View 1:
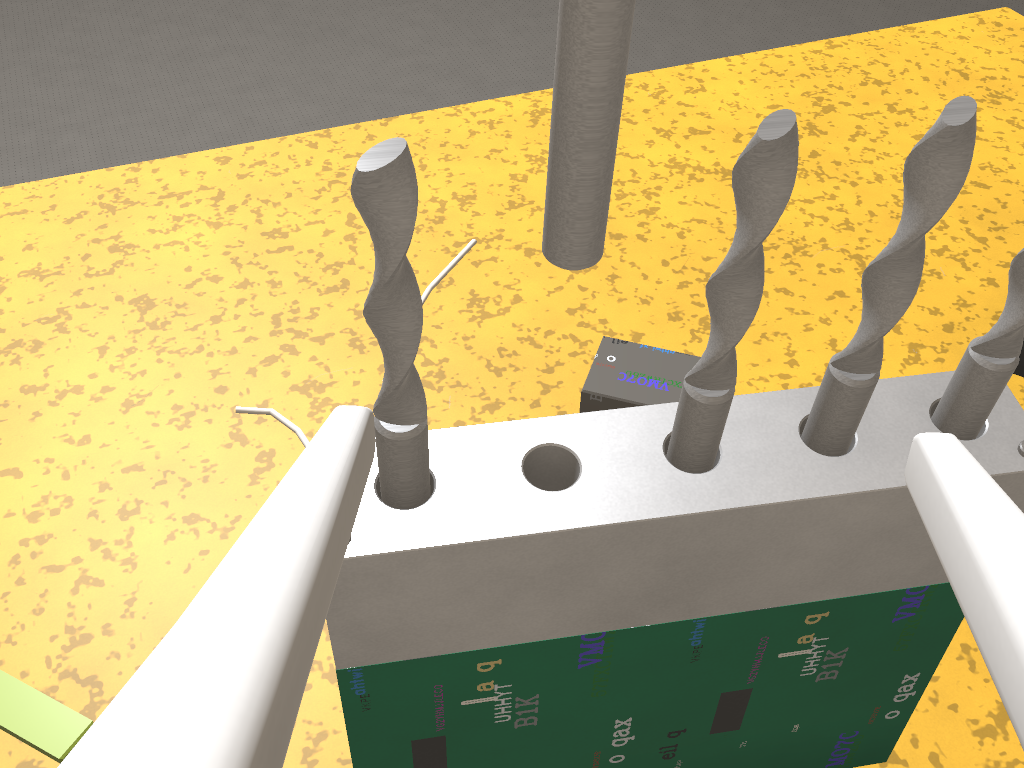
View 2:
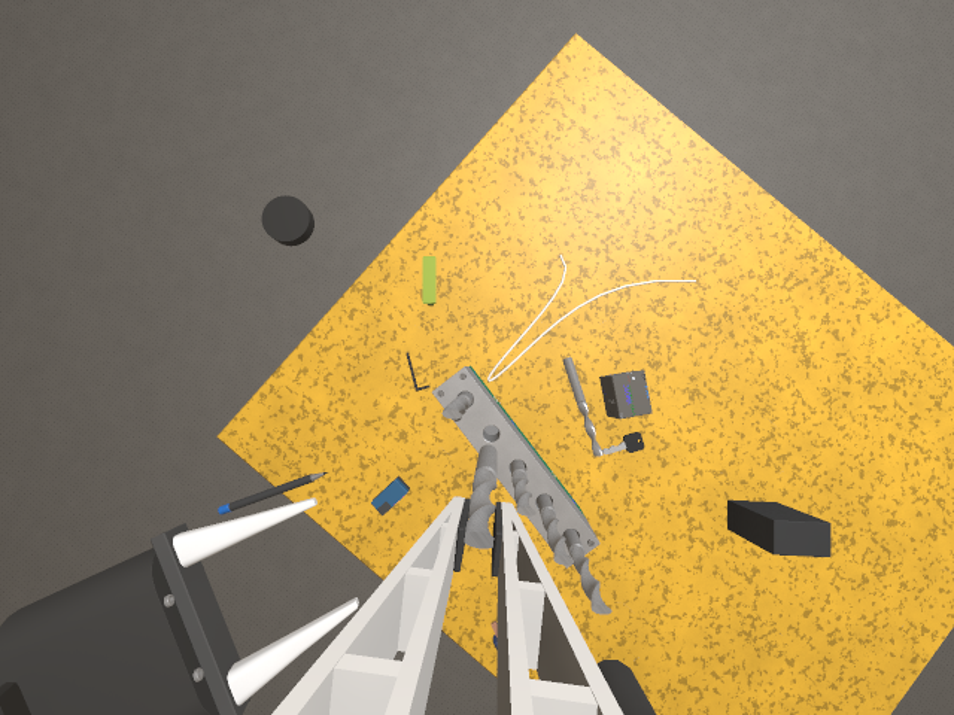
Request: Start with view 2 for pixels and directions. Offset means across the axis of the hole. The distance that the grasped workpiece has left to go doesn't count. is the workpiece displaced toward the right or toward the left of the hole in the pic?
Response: toward the left
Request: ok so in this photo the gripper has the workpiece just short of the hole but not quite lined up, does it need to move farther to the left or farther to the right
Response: farther to the right
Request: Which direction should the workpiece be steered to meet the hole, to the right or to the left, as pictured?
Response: It should be steered to the right.
